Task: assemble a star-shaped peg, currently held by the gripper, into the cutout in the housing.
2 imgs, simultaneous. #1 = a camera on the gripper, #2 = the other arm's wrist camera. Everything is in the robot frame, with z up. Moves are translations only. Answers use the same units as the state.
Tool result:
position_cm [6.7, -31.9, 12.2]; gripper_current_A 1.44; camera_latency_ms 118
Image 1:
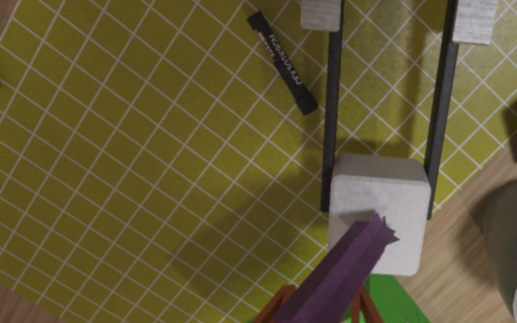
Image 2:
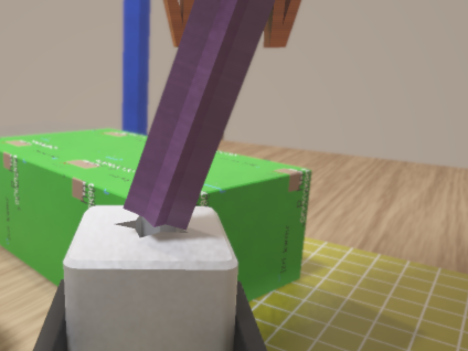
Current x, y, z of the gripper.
[6.7, -31.9, 12.2]
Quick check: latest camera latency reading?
118 ms
